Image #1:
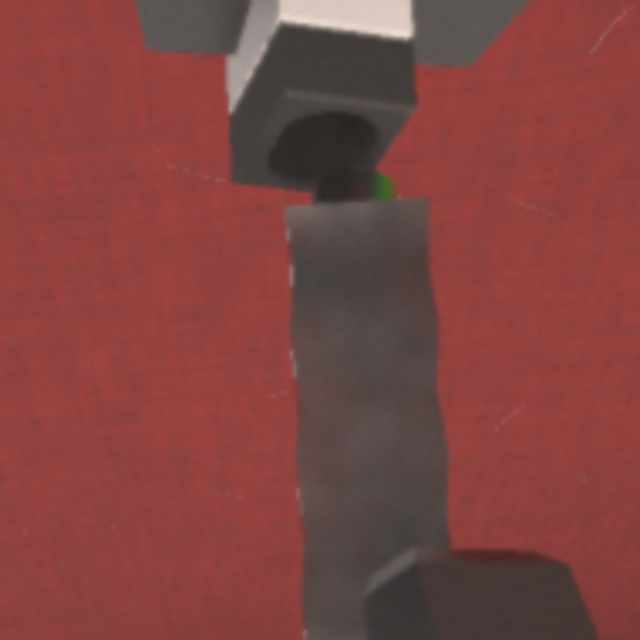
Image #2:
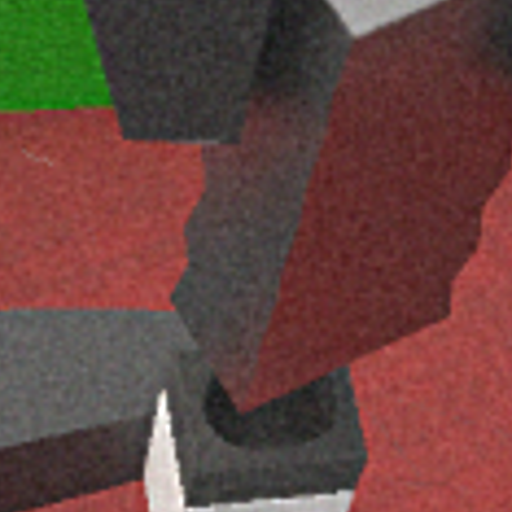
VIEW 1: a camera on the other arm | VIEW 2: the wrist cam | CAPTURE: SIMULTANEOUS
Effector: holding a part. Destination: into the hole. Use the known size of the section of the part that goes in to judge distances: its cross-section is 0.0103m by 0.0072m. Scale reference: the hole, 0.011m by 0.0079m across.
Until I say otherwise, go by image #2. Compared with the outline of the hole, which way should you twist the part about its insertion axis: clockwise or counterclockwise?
Twist it clockwise.

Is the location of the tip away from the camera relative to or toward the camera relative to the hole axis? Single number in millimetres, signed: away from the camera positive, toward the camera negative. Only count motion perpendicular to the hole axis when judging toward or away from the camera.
4.5

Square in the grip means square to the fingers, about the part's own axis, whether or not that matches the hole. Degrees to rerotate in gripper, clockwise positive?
+27.5°

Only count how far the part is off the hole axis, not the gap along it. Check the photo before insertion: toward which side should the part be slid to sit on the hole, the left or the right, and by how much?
The left, 0.8 mm

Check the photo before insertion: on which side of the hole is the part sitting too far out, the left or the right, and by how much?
The right, 0.8 mm
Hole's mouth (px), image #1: (321, 149)
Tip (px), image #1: (354, 199)
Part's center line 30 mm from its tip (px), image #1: (373, 532)
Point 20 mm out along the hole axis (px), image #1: (333, 367)
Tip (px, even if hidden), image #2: (298, 343)
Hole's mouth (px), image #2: (270, 401)
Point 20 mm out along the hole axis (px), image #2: (308, 278)
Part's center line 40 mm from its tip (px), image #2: (389, 58)
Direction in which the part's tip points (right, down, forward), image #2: [-0.11, 0.37, 0.92]
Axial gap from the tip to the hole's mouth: 2.8 mm
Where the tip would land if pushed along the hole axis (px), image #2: (293, 359)
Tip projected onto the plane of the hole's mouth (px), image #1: (352, 171)

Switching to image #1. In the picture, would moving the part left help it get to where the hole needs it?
Yes

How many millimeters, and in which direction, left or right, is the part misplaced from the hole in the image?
2.5 mm, right
